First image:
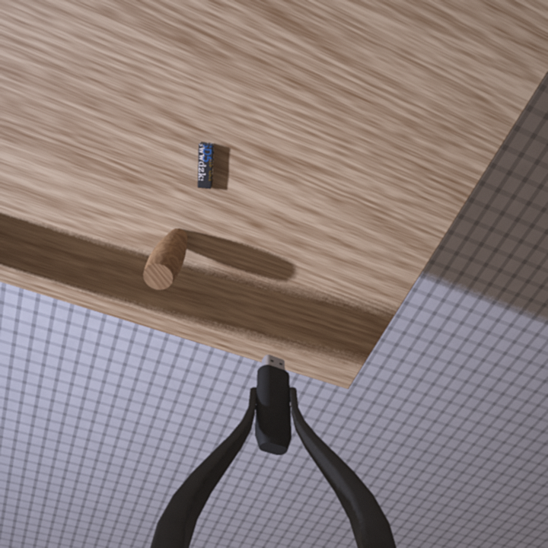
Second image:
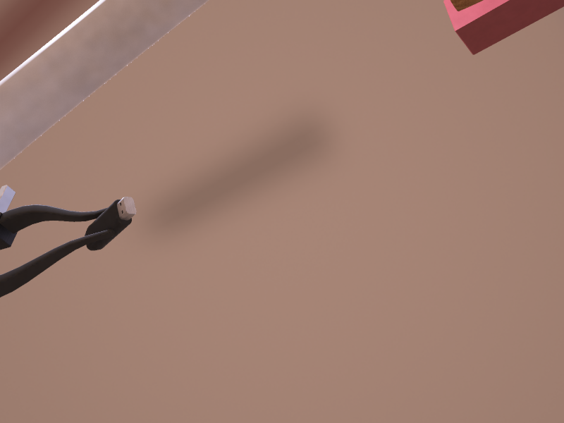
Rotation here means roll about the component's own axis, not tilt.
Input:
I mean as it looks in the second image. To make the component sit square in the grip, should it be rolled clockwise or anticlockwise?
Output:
Clockwise

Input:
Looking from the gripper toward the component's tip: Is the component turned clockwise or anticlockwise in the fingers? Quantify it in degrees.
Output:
Clockwise, 28°

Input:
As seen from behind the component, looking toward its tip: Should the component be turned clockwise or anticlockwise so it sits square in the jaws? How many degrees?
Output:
Anticlockwise, 28°

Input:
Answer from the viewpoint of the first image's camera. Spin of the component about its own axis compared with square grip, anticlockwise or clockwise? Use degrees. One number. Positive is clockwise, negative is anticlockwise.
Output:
28

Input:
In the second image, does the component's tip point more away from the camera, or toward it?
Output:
Toward
